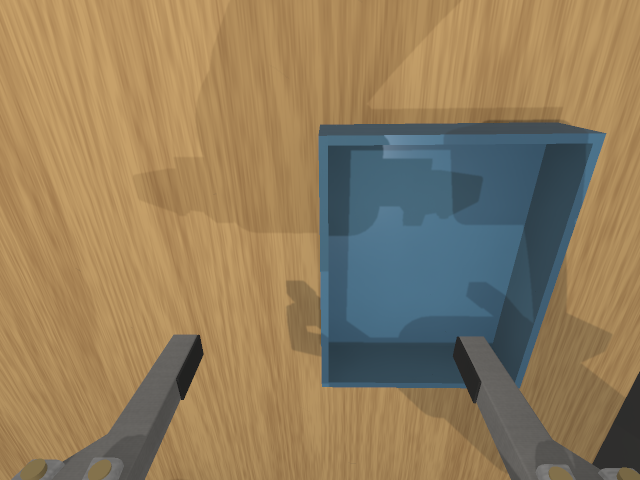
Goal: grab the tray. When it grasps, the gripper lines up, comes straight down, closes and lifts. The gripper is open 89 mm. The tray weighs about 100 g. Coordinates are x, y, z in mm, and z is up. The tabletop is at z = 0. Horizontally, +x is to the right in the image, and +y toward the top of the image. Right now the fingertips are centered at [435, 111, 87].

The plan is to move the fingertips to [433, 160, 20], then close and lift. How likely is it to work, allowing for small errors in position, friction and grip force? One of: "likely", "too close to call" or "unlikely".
likely

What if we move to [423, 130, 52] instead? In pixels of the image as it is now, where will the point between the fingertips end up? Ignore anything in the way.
[301, 251]

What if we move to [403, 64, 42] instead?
[266, 352]
